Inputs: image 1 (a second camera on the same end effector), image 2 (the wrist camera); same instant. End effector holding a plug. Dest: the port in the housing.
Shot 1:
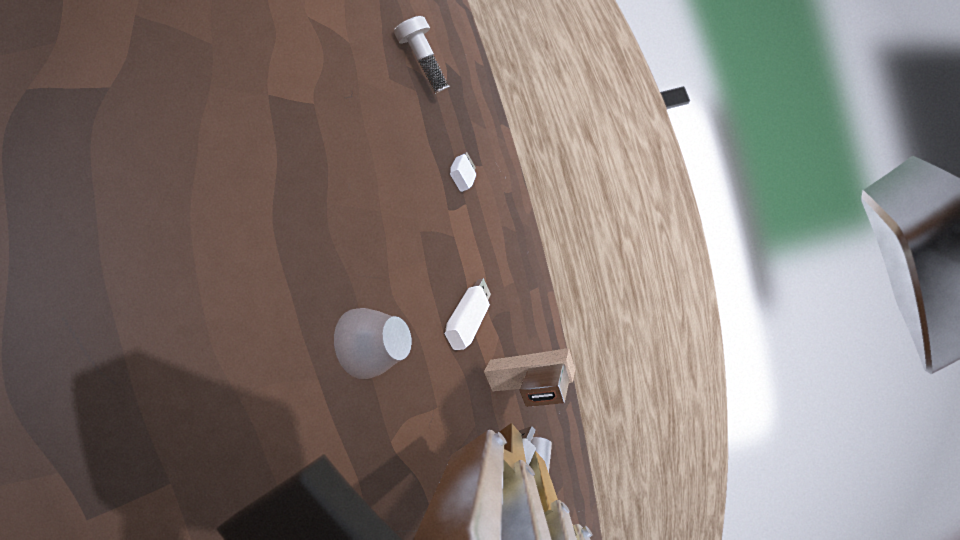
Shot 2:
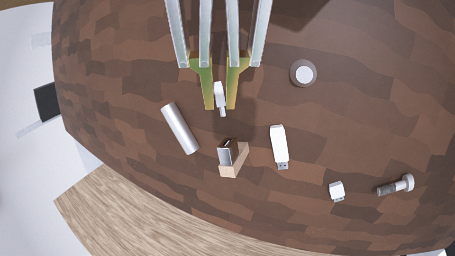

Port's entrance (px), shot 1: (541, 396)
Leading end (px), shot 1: (524, 432)
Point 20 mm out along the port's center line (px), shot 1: (533, 423)
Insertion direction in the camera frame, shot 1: [0.32, -0.37, 0.87]
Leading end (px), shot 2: (223, 115)
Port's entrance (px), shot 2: (226, 142)
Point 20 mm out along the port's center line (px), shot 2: (223, 122)
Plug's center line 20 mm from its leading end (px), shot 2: (219, 93)
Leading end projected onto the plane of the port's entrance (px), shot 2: (228, 140)
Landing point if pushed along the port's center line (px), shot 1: (535, 397)
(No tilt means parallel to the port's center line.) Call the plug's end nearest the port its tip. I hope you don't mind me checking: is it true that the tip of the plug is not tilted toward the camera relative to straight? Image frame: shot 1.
No
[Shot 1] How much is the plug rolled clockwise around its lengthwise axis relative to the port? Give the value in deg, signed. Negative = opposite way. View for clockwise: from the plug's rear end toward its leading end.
-24
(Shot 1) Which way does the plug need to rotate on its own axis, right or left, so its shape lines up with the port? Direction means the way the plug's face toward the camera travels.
Right
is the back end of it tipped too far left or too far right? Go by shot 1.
left
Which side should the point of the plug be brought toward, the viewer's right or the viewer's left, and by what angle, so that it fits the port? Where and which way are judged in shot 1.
The viewer's left, 5°
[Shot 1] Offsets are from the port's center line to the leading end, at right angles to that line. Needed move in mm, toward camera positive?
1.7 mm
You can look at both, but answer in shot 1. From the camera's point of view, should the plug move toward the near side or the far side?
Toward the near side.
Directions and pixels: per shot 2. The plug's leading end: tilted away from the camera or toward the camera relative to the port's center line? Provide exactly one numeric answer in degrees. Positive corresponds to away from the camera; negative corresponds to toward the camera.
-8
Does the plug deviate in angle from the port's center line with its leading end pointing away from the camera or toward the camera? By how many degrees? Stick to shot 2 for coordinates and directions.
Toward, 8 deg
